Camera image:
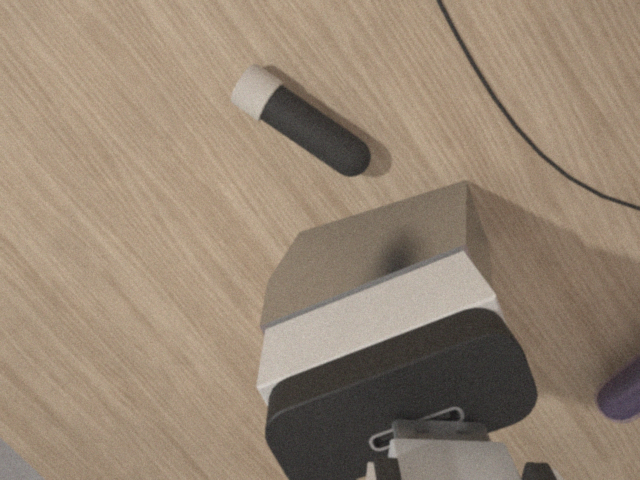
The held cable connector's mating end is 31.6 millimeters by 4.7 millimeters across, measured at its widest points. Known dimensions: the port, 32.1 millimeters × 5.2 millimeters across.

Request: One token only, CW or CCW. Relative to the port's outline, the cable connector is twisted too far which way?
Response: CW
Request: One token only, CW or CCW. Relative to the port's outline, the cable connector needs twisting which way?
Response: CCW
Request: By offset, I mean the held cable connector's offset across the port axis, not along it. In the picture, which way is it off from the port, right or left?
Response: right
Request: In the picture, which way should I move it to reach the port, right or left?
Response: left
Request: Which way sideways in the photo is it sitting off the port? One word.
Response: right
